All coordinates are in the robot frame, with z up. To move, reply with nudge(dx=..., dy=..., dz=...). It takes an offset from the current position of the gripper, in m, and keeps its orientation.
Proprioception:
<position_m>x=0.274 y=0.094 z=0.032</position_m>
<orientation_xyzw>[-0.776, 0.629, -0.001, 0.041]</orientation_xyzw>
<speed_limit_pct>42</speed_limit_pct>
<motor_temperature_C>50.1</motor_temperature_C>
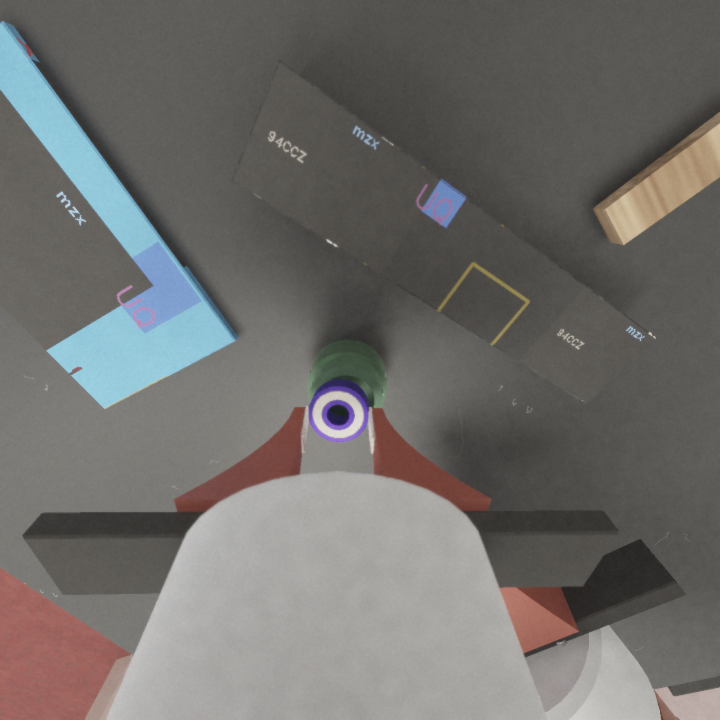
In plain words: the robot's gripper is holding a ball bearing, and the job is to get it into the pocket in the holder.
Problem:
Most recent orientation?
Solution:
[-0.776, 0.629, -0.001, 0.041]

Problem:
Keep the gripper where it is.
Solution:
nudge(dx=0.000, dy=0.000, dz=0.000)
